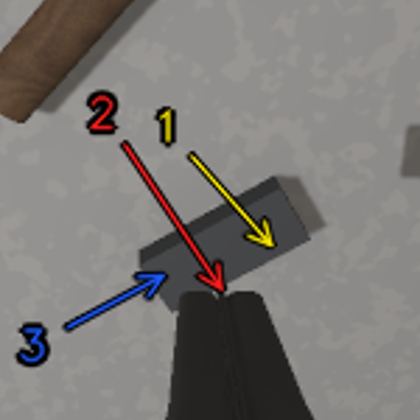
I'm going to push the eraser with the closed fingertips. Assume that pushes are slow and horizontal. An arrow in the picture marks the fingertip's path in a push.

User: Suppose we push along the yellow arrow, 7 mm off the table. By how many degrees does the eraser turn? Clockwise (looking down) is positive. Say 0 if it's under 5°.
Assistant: 48
